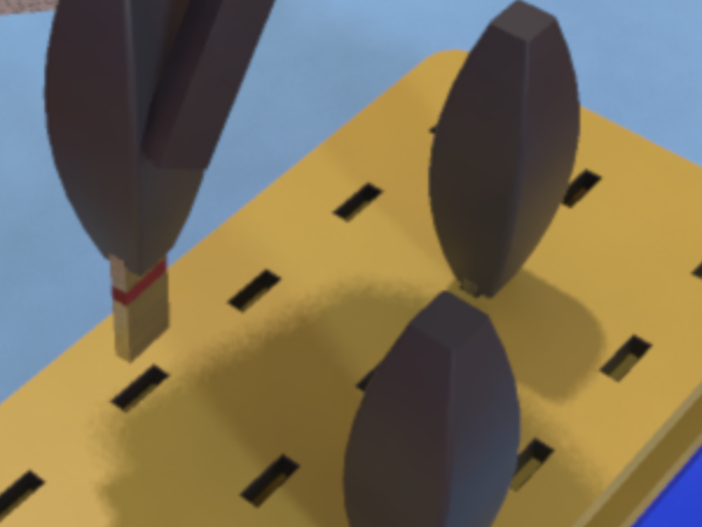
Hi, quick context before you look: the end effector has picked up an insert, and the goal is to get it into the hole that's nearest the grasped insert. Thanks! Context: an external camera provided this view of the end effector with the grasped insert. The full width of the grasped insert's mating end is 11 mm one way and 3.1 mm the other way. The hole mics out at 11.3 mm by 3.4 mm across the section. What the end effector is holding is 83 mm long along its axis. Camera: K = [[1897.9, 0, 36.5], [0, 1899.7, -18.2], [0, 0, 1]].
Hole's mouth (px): [140, 388]
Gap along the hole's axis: 2.24 cm
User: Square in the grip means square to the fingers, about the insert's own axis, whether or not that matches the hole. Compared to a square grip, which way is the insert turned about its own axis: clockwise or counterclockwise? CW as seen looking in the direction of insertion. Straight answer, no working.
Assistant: Counterclockwise
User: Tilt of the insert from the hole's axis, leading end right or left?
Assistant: Right
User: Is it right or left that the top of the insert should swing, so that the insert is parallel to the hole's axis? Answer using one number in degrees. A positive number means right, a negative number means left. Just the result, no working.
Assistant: 2
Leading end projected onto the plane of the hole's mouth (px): [144, 428]
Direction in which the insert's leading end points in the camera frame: [0.07, 0.83, 0.56]
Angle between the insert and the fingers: 24°
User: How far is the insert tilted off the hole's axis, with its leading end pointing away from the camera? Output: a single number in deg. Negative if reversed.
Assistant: -3
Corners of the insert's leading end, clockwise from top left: [117, 356], [155, 321], [168, 328], [130, 363]
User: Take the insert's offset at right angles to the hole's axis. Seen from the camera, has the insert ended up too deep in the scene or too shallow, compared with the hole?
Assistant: Too shallow
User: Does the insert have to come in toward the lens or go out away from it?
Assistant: out
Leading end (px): [143, 342]
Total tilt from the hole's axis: 4°
